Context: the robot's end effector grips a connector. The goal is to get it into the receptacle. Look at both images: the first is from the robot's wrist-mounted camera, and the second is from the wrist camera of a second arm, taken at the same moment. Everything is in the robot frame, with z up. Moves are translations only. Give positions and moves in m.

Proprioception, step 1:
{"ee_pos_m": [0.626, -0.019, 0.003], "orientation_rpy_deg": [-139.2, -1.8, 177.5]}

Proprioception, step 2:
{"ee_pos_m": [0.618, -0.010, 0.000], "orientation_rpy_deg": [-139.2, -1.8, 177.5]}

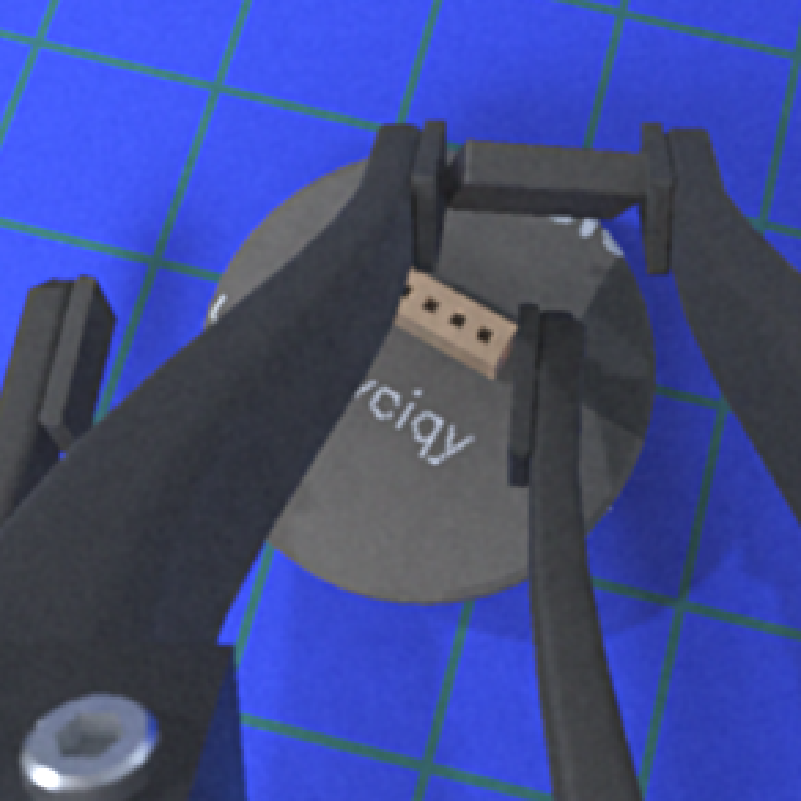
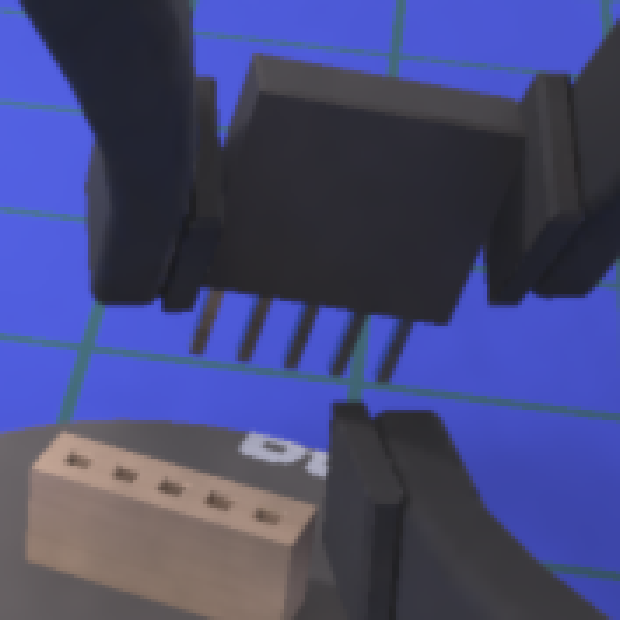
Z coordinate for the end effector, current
0.000

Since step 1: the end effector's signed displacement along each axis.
[-0.008, 0.009, -0.003]

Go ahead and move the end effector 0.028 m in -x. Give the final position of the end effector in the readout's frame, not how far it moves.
[0.590, -0.010, 0.000]
